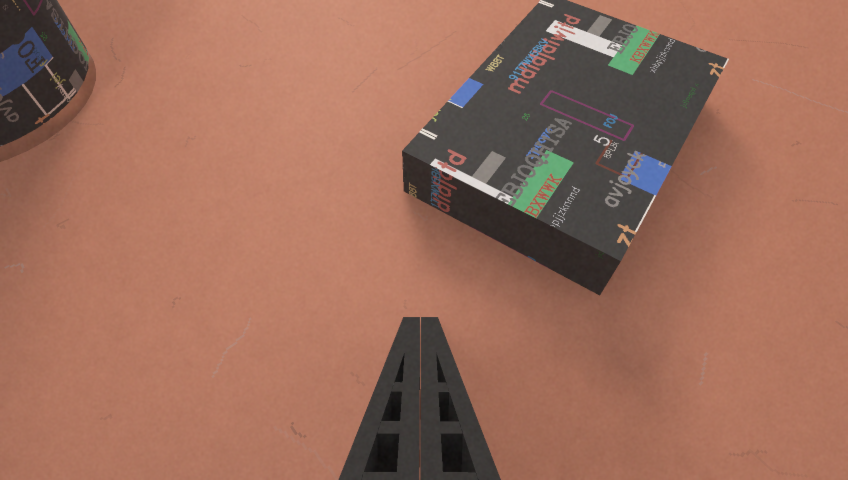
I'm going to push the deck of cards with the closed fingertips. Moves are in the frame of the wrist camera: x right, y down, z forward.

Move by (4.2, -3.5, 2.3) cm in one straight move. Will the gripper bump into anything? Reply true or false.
true
